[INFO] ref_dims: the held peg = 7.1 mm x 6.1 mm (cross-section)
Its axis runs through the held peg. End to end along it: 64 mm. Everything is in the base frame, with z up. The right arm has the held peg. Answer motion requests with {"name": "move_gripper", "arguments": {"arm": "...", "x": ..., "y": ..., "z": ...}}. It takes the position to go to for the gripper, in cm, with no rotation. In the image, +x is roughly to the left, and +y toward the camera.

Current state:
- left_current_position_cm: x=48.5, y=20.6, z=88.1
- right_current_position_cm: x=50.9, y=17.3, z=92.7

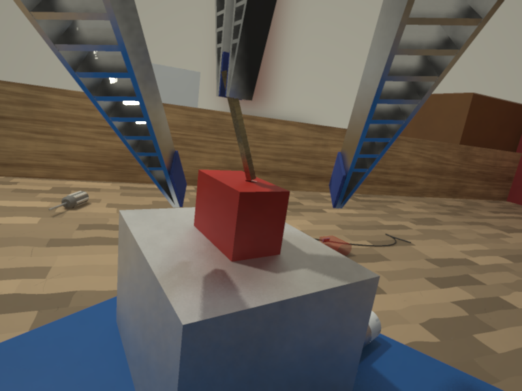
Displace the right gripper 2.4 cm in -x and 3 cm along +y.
{"name": "move_gripper", "arguments": {"arm": "right", "x": 48.5, "y": 20.3, "z": 92.7}}
